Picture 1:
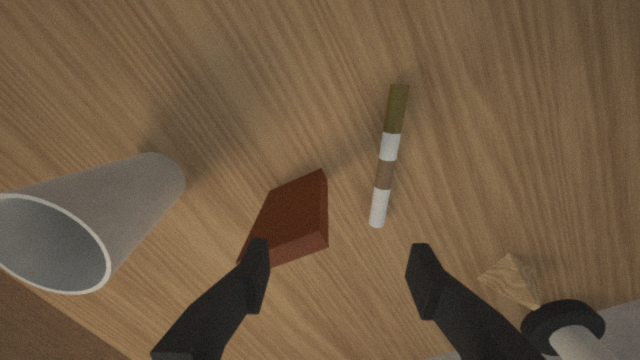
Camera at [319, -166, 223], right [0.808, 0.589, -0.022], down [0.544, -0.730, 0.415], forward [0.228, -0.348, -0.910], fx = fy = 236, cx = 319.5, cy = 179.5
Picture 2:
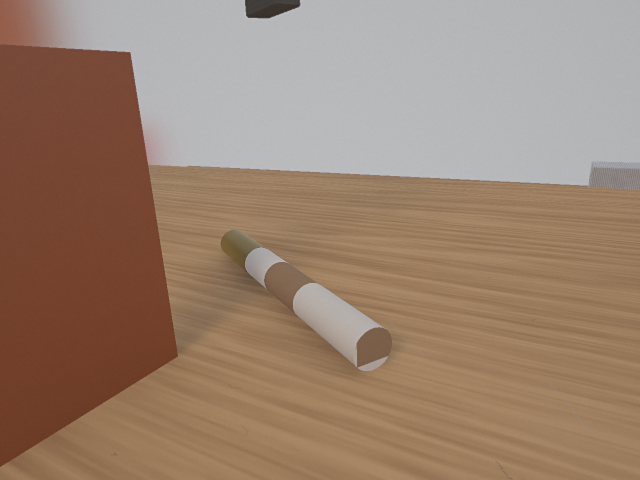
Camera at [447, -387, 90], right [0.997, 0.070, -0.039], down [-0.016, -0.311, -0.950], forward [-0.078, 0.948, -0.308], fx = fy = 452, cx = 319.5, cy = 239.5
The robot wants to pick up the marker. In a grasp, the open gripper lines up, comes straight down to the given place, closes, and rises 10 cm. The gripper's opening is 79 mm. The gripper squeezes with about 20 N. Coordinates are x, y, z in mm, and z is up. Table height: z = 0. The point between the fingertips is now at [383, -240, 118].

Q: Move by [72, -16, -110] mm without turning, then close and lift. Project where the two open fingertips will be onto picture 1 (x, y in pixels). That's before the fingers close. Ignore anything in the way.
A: [340, 224] and [413, 226]

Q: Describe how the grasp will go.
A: It's held firmly, and lifts cleanly.

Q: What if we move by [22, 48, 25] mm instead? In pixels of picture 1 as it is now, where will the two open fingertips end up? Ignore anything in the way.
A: [358, 252] and [545, 257]

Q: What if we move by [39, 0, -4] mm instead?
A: [324, 280] and [450, 285]

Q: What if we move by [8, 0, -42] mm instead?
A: [290, 220] and [397, 223]

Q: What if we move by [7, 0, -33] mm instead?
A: [287, 227] and [399, 230]

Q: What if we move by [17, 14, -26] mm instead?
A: [310, 226] and [428, 230]

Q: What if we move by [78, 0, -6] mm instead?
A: [370, 303] and [488, 307]

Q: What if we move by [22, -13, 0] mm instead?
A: [288, 285] and [418, 290]

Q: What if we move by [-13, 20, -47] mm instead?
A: [282, 183] and [393, 186]
